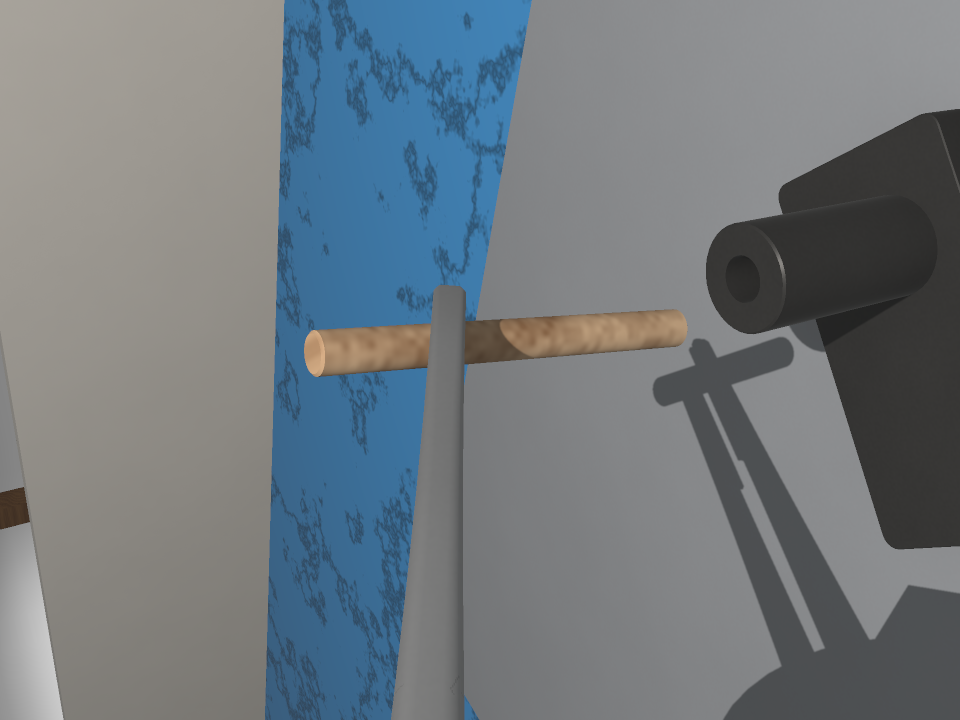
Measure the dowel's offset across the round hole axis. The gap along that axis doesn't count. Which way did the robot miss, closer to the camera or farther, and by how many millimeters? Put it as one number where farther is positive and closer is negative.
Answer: +3 mm
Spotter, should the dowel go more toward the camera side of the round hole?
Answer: Yes
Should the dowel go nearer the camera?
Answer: Yes
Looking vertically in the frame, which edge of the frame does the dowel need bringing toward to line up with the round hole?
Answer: The top edge
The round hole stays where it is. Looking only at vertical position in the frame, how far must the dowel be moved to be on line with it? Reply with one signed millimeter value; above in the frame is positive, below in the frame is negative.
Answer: +6 mm
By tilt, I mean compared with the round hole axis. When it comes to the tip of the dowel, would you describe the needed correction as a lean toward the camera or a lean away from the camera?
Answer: Toward
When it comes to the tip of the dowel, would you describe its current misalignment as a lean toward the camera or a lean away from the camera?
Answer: Away
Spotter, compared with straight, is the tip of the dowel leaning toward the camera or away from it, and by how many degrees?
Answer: Away from the camera, 5.2°
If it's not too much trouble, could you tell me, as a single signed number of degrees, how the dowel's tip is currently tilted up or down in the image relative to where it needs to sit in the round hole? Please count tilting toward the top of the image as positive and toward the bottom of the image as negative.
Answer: -7.0°
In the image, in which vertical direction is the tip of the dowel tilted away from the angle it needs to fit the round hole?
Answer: Down
